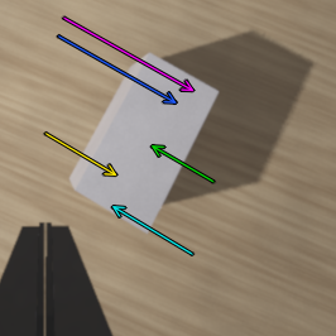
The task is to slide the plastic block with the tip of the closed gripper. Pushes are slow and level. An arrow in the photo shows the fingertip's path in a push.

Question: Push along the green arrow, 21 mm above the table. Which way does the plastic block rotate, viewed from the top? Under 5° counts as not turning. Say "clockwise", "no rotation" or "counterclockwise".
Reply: no rotation
